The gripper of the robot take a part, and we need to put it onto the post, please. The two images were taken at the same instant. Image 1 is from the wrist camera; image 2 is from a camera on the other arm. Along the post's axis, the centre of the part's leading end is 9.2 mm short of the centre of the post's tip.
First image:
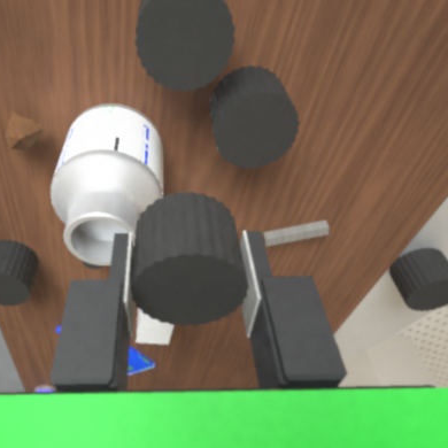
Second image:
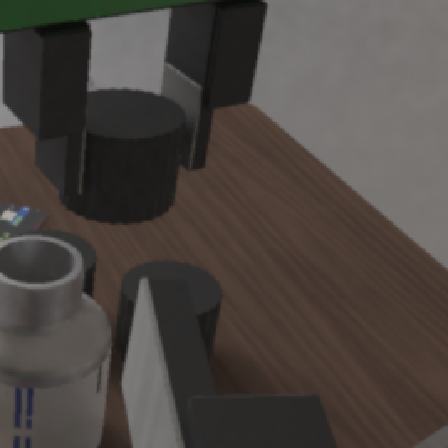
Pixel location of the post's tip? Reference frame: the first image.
(101, 242)

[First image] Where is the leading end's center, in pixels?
(185, 232)

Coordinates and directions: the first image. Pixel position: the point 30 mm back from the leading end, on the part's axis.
(189, 292)

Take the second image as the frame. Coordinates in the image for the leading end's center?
(115, 195)

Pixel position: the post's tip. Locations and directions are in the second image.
(34, 260)

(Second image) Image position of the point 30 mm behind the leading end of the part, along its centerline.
(123, 113)

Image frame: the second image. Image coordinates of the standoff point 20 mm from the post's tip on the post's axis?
(36, 207)

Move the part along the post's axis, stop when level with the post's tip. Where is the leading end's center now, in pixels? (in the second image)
(113, 219)

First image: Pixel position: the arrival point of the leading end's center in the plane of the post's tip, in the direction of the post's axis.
(184, 216)

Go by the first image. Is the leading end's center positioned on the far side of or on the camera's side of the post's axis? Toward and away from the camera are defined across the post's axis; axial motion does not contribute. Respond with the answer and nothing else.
camera's side

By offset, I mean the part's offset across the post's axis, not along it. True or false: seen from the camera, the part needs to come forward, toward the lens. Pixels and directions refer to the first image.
False

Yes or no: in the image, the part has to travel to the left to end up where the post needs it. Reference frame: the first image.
Yes
